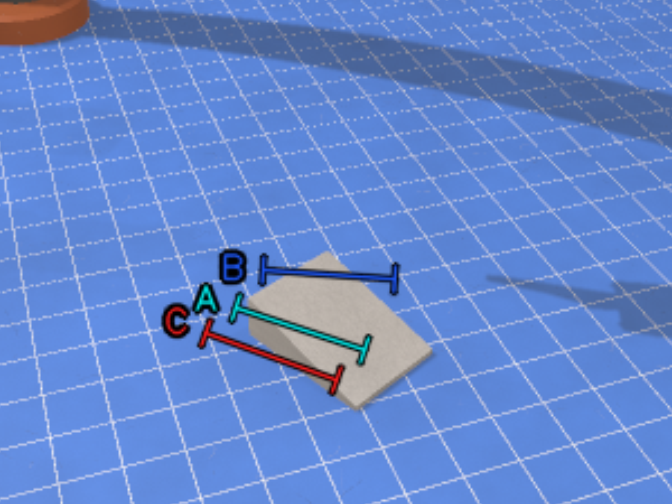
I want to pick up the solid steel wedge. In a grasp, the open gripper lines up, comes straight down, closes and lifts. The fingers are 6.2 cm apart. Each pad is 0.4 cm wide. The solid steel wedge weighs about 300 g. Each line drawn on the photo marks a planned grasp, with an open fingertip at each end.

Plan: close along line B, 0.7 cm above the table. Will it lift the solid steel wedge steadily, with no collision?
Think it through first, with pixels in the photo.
Open fingertips: [263, 270] and [394, 279]
Way in: clear.
The fingers overlap it by 1.4 cm from their tips.
They meet a corner or a slope.
That's too steep for friction to hold.
Answer: No.
